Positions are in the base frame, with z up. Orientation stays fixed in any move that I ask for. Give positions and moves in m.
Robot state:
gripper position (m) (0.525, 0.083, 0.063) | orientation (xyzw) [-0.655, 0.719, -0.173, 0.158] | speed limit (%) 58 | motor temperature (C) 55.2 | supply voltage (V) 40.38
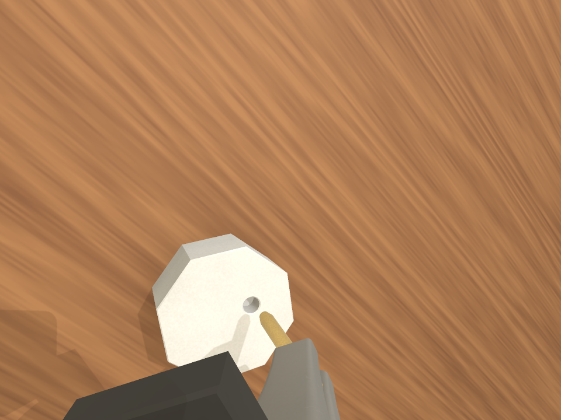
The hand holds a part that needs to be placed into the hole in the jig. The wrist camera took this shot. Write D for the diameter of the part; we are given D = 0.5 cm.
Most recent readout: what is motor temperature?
55.2 C
